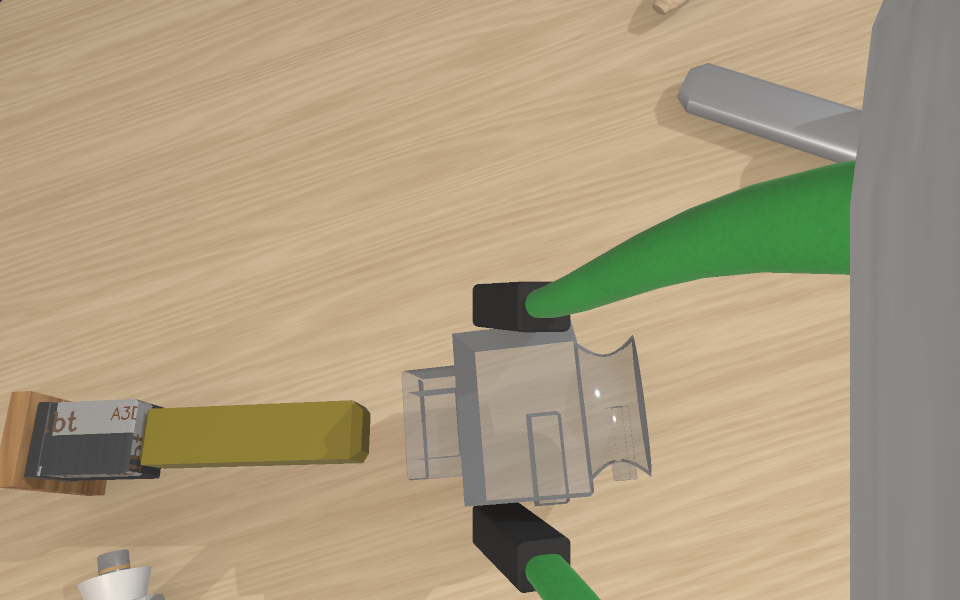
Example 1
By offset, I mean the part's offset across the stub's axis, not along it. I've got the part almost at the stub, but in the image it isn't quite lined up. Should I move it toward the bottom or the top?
bottom
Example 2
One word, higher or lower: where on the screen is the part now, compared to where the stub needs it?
higher
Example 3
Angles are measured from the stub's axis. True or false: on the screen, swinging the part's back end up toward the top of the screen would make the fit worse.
True
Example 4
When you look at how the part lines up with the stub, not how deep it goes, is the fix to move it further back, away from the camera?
Yes
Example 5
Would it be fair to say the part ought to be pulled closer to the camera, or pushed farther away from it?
pushed
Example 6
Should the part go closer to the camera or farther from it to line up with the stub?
Farther
